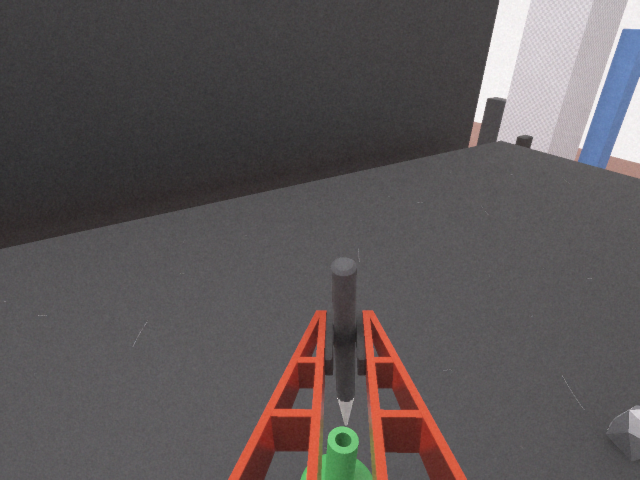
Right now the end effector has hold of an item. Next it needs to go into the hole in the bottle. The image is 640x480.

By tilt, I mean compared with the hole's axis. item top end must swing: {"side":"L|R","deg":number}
{"side":"R","deg":3}
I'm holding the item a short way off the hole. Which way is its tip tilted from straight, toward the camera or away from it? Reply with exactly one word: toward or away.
away
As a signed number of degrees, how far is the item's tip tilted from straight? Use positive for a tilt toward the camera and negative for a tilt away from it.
-15°
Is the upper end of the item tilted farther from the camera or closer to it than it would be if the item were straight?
closer
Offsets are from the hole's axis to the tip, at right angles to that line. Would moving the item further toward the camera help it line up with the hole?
No
